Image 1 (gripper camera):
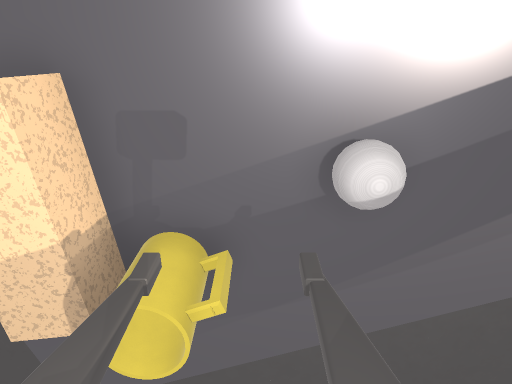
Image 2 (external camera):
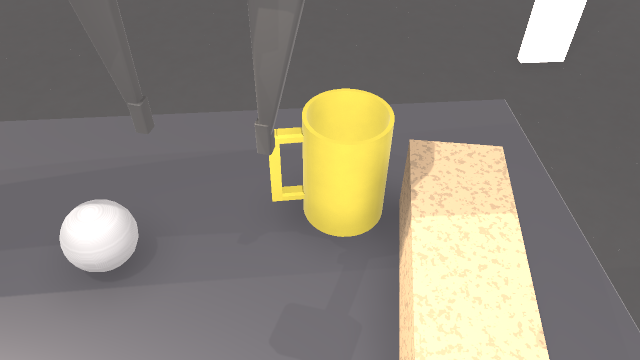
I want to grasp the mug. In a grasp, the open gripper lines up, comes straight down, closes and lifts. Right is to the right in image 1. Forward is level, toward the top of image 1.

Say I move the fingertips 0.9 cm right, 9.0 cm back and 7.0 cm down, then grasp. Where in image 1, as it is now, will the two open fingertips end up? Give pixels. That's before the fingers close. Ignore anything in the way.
[207, 307] and [295, 307]

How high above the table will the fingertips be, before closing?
7.3 cm

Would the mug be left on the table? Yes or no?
Yes
